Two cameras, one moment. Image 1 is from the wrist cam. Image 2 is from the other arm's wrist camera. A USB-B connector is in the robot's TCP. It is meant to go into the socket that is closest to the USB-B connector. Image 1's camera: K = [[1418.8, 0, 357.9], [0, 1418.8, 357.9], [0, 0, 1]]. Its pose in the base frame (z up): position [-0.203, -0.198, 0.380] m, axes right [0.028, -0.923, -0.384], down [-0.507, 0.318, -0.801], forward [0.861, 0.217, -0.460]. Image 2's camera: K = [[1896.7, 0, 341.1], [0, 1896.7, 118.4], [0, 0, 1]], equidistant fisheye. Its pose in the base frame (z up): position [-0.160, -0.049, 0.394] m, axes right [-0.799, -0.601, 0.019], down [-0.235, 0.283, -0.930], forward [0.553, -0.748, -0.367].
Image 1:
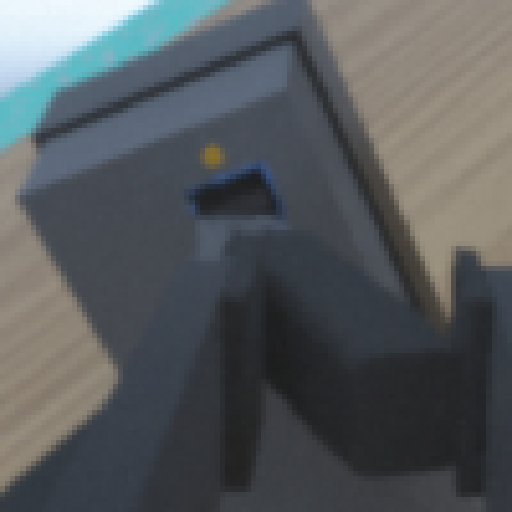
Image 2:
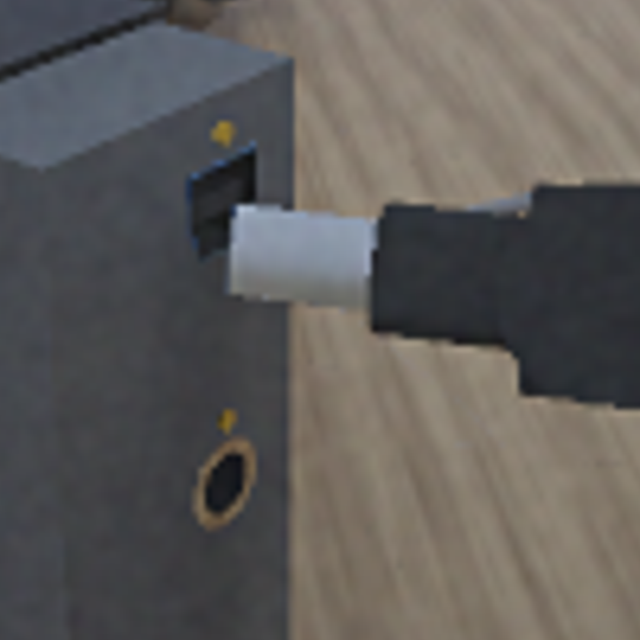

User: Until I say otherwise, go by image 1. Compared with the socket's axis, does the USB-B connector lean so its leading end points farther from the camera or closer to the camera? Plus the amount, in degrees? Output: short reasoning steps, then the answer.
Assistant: Leading end at [233, 250]
30 mm back along its center line: [334, 343]
If it were straight, that would be at [204, 400]
The difference has a component of 65.1 px closer to the camera
At about 9.92 px/mm, that's 65.1 / 9.92 = 6.6 mm
Its tail end leans asin(6.6 / 30) = 13° that way, so its leading end points farther from the camera
Answer: 13 degrees farther
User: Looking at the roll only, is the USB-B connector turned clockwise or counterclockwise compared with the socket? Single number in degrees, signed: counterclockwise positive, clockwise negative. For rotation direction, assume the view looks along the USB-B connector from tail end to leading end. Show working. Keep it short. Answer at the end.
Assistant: Across its leading end, its midline runs from [231, 283] to [234, 216]
Matched to the socket, that would run from [247, 278] to [218, 220]
So it's rolled about 28° clockwise
Answer: -28
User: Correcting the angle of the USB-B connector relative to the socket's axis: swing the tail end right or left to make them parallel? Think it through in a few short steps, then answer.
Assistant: Leading end at [233, 250]
30 mm back along its center line: [334, 343]
If it were straight, that would be at [204, 400]
The difference has a component of 116.0 px right
At about 11.55 px/mm, that's 116.0 / 11.55 = 10.0 mm
Its tail end leans asin(10.0 / 30) = 19° that way, so its leading end points left
Answer: Left
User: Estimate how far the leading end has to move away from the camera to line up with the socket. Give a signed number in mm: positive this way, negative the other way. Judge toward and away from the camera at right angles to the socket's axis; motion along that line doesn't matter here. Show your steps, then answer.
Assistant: Image 1: leading end at [233, 250], socket at [239, 210]
Image 2: leading end at [239, 251], socket at [222, 206]
Let g be the gap along the axis, d the offset away from image 1's camera, and s the offset to the right in image 1
s ≈ 0.1 mm
In image 1 it looks 4.2 mm out along the axis: 0.42 g + 0.91 d = 4.2
In image 2 it looks 2.5 mm out along the axis: 0.82 g - 0.05 d + 0.57 s = 2.5
Solving: g = 3.2 mm, d = 3.2 mm
Answer: -3.2
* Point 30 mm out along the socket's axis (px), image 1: [212, 351]
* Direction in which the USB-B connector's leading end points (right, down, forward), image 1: [-0.37, -0.34, 0.87]
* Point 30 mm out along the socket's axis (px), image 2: [532, 305]
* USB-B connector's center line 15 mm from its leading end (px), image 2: [417, 273]
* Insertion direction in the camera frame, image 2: [-0.81, -0.23, 0.54]
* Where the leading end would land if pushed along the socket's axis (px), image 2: [210, 241]
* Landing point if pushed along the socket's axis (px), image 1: [235, 237]
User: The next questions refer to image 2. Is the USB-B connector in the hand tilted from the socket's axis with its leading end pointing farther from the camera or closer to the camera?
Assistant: Closer
